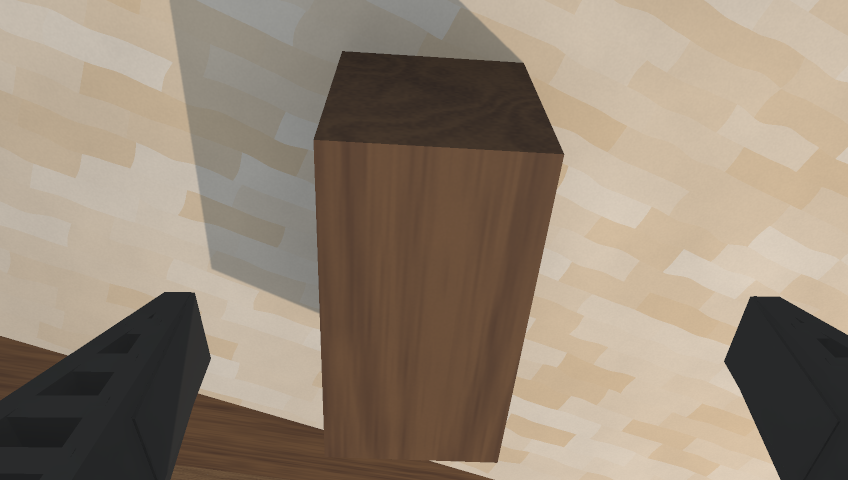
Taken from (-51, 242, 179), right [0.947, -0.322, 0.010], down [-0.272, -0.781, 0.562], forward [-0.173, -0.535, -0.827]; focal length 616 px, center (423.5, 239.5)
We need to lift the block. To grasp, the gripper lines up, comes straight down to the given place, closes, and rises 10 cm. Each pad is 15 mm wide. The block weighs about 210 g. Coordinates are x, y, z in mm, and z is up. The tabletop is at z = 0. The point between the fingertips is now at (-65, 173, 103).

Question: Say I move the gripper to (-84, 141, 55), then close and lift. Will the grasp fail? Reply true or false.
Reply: false

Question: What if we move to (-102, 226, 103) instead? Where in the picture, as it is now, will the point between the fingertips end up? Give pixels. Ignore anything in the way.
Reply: (85, 108)

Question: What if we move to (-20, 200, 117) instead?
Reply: (809, 138)

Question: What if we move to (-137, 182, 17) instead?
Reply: (207, 168)

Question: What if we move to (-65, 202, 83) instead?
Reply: (414, 124)

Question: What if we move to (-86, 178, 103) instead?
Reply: (347, 336)

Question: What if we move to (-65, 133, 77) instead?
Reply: (511, 373)

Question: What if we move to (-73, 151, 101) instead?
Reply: (462, 410)
